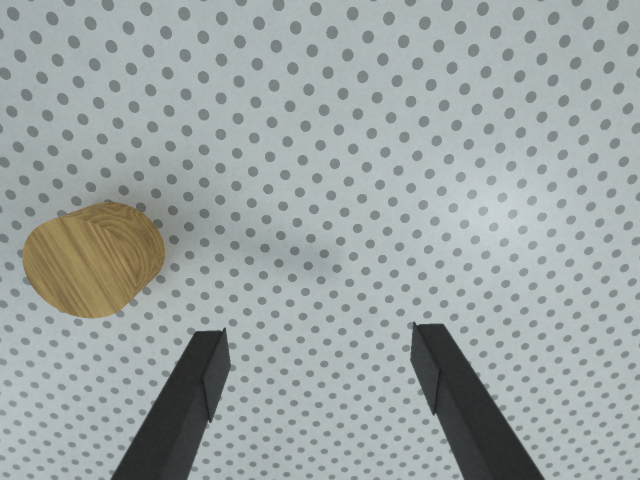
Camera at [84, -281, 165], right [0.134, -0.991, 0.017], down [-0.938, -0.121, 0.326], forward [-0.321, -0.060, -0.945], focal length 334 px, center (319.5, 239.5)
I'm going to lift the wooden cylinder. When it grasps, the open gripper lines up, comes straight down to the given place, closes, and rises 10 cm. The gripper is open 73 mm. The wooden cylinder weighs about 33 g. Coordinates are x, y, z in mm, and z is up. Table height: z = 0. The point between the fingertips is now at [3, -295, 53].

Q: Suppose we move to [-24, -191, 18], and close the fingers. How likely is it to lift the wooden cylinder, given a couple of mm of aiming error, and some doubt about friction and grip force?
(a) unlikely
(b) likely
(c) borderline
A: a
